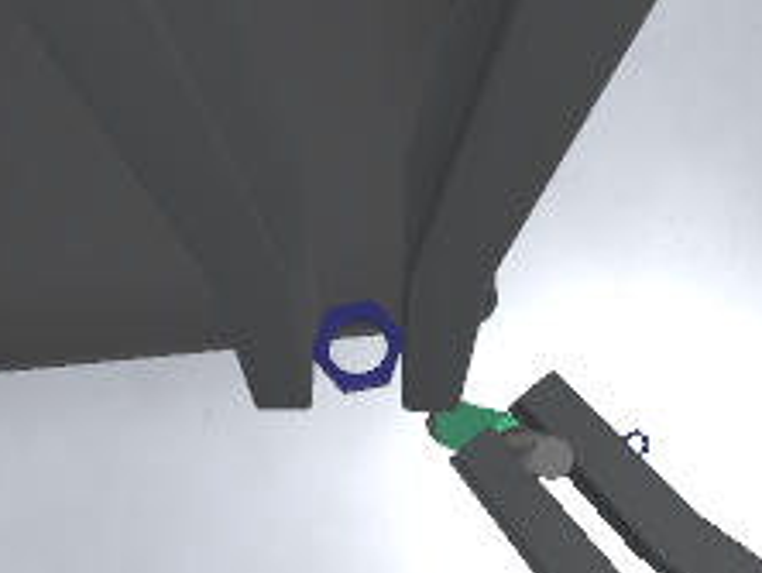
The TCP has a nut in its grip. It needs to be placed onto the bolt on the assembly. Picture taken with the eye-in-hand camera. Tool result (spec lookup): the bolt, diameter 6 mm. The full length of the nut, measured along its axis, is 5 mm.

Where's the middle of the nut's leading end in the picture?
[358, 351]

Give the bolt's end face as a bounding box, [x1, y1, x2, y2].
[530, 436, 573, 480]

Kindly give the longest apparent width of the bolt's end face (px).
44

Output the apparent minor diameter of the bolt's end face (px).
43

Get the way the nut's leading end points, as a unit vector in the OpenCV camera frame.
[0.00, 0.17, 0.98]

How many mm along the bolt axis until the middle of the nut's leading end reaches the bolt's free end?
10.8 mm

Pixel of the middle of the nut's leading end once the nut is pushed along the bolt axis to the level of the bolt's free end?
[350, 350]

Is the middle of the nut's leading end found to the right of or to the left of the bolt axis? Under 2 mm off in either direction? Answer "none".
left

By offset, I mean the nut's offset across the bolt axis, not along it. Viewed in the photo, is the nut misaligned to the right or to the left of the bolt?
Left

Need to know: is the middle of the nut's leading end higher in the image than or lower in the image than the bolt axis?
higher

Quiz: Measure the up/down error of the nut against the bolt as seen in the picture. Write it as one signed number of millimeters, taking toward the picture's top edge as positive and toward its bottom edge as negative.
+14.1 mm

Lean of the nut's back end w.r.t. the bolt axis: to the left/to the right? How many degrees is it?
7.5 degrees left
